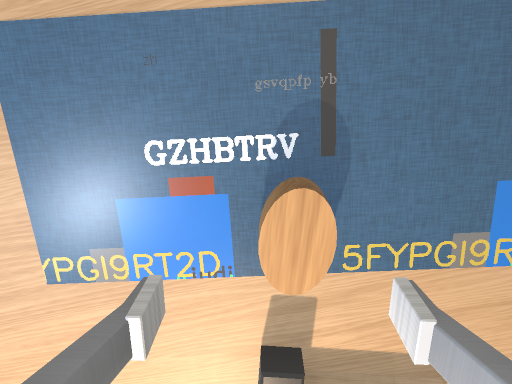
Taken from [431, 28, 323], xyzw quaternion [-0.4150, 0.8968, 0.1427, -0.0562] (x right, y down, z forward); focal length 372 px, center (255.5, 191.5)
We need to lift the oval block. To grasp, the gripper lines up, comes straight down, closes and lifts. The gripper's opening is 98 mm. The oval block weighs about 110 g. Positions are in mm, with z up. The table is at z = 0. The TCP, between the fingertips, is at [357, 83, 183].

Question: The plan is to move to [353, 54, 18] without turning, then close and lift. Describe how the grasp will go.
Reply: The fingers miss it, and close on air.

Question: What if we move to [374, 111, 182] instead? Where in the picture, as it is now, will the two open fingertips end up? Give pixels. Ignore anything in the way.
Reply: [92, 302] and [314, 305]

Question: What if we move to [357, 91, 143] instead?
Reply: [172, 260] and [353, 262]
